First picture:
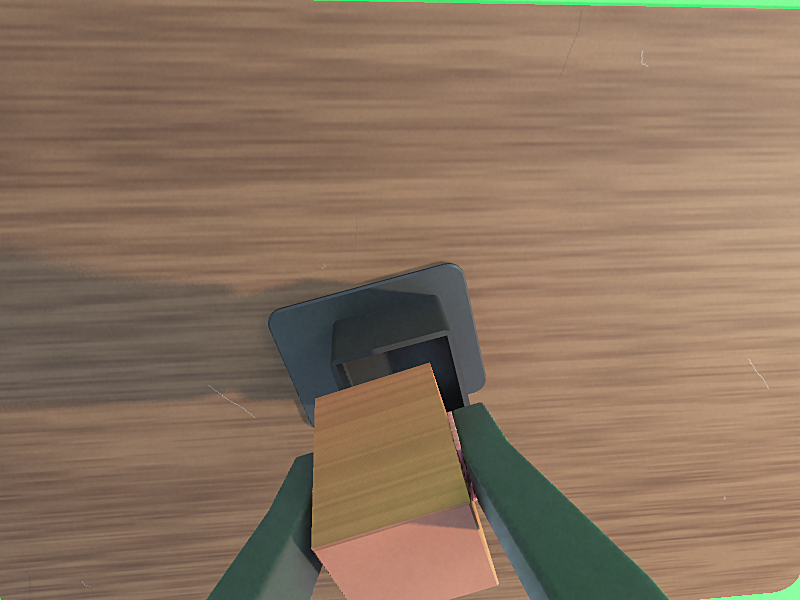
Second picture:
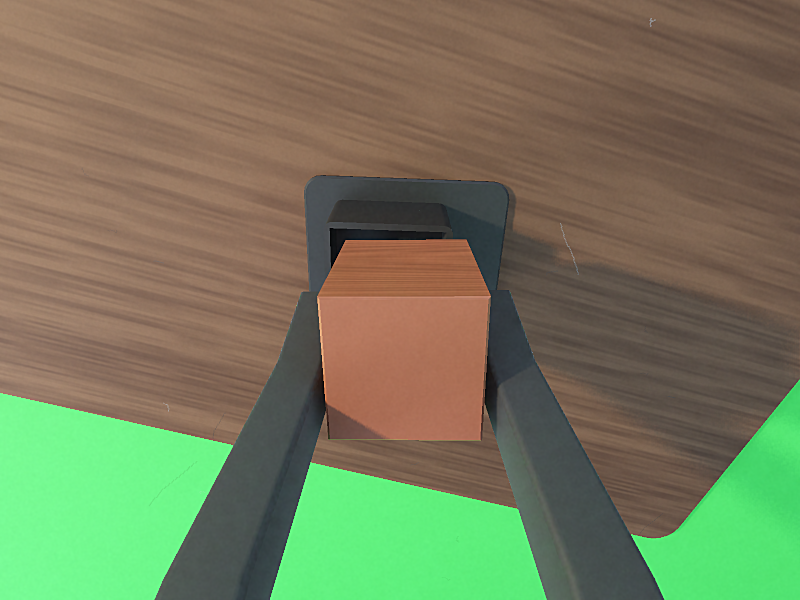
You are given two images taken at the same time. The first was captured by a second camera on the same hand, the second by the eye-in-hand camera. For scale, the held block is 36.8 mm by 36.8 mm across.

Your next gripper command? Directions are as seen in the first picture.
Tilt the held block's back end 5 degrees toward the camera, pivoting on its leading end. Twist it 3 degrees clockwise, as seen from its back end. Move the held block 6.4 mm right and 1.4 mm toward the camera. Then push it straight in.
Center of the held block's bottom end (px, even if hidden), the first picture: [389, 419]
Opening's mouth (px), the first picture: [405, 394]
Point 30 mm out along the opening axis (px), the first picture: [416, 458]
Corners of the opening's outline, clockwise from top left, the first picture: [335, 365], [447, 335], [468, 421], [367, 448]
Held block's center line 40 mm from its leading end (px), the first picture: [406, 533]
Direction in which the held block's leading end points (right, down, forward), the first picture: [-0.13, -0.51, 0.85]
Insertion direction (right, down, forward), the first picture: [-0.09, -0.44, 0.89]
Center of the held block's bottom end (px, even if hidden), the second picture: [406, 295]
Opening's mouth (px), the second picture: [386, 283]
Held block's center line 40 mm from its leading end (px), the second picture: [404, 353]
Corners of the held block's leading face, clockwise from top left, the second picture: [347, 241], [464, 240], [460, 345], [353, 345]
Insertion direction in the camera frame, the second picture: [0.01, -0.45, 0.89]
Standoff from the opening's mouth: 10.0 mm
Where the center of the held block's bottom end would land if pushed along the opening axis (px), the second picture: [406, 282]
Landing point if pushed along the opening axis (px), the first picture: [387, 400]
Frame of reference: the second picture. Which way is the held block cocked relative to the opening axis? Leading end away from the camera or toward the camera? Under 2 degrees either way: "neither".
Away
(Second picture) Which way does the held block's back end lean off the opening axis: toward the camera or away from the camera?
Toward
